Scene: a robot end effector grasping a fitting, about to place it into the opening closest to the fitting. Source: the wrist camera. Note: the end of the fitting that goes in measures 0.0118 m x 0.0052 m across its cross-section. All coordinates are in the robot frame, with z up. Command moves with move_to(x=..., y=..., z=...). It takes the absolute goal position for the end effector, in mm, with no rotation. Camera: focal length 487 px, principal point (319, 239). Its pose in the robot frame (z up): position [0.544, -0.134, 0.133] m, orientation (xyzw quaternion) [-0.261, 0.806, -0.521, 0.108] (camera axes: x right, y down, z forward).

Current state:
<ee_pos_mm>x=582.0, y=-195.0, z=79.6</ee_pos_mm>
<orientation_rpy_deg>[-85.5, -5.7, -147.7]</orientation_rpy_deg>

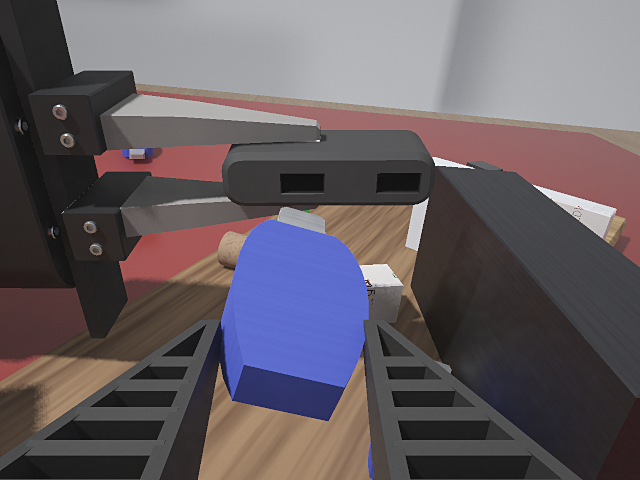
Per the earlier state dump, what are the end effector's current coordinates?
x=582.0, y=-195.0, z=79.6
